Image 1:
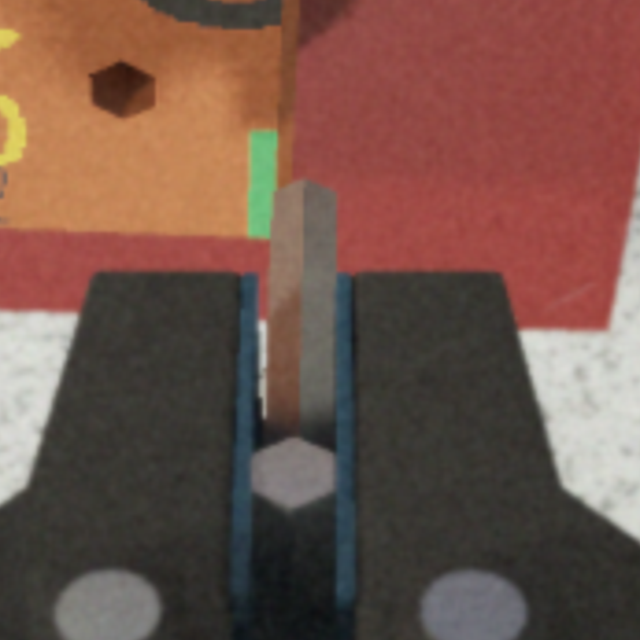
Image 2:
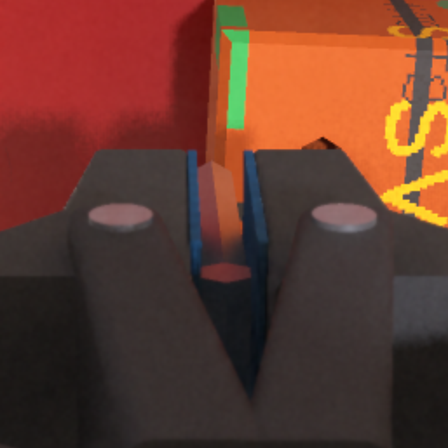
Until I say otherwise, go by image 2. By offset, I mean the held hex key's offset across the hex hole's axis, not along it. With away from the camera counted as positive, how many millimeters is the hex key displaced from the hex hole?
-3 mm
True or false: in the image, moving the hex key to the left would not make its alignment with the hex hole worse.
False
